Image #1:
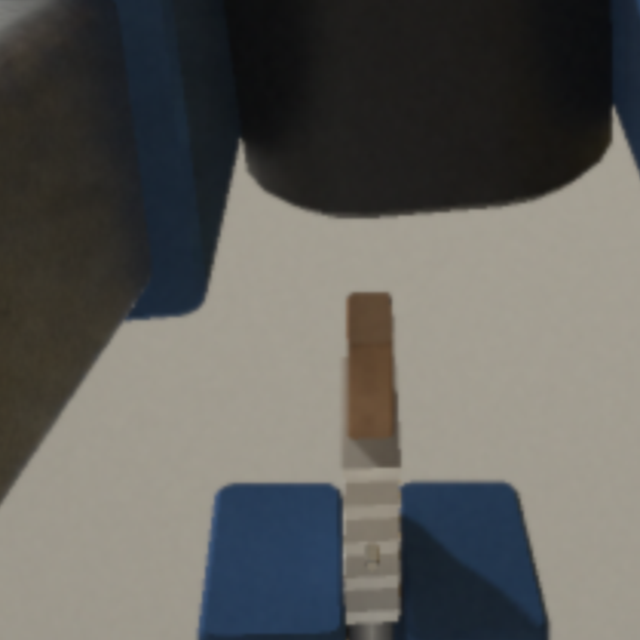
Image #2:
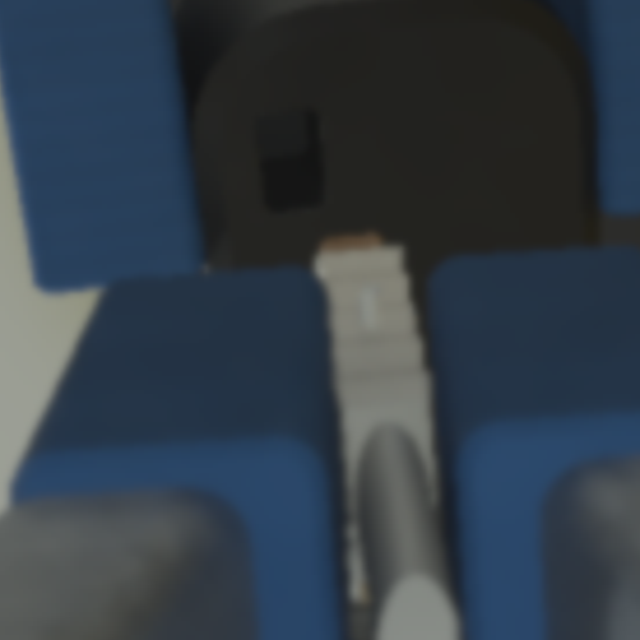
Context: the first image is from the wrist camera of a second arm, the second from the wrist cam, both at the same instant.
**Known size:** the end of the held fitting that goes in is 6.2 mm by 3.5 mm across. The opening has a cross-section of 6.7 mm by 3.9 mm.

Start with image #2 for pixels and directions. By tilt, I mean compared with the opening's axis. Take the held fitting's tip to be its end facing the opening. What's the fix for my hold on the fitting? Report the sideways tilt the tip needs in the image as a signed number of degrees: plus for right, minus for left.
-4°
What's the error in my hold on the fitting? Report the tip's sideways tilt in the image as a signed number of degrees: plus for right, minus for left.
4°
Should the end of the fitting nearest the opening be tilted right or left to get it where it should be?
left
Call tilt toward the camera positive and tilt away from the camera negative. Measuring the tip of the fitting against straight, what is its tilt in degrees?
-2°
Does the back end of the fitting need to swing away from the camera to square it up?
Yes
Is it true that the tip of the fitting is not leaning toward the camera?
Yes
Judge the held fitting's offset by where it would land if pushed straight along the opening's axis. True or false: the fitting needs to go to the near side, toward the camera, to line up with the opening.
True
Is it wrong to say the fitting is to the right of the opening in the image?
No
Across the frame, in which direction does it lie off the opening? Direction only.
right
